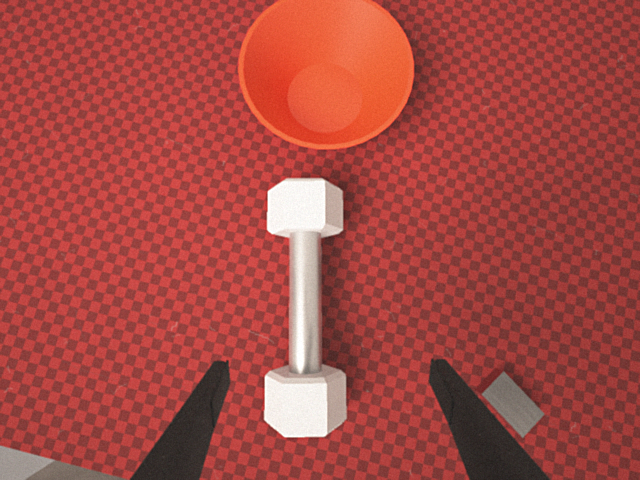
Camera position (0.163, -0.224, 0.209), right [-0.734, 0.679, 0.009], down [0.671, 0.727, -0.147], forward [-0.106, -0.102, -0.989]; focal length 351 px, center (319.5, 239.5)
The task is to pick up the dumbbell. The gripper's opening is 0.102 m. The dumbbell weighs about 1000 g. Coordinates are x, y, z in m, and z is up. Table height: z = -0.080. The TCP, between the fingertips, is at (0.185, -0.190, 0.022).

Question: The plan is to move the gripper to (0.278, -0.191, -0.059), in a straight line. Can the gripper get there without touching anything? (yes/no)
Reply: no

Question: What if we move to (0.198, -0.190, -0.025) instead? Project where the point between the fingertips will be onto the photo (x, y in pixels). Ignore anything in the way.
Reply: (312, 368)

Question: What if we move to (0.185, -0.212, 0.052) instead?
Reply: (298, 347)

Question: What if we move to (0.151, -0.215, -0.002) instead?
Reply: (342, 290)

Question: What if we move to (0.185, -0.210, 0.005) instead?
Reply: (305, 337)
